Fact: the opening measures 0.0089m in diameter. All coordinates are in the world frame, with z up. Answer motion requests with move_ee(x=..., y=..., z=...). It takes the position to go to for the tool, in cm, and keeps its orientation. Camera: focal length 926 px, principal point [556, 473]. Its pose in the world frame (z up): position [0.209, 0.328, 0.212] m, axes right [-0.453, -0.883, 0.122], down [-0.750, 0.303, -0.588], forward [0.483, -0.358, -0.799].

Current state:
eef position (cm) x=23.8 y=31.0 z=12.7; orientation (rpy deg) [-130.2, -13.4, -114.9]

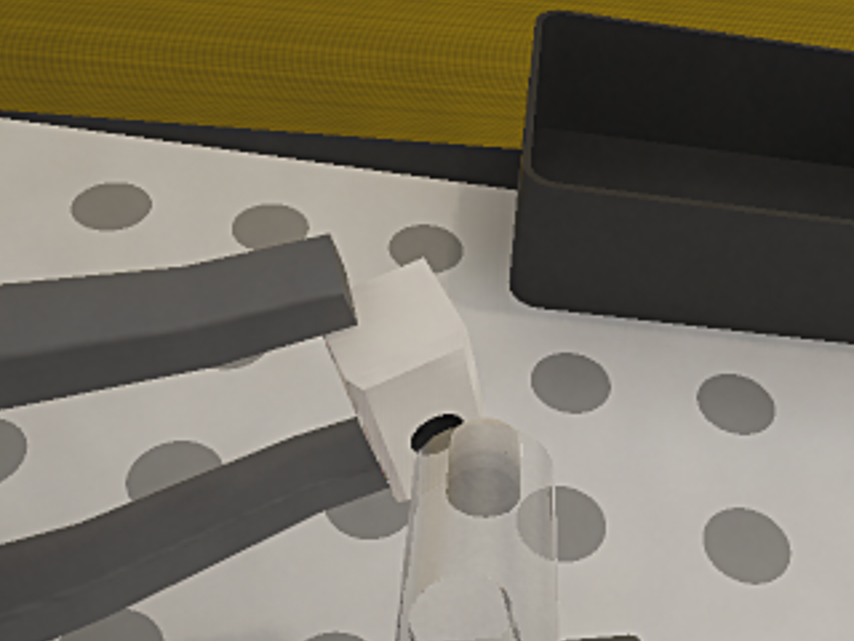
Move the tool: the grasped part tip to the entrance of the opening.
move_ee(x=26.4, y=30.4, z=9.5)
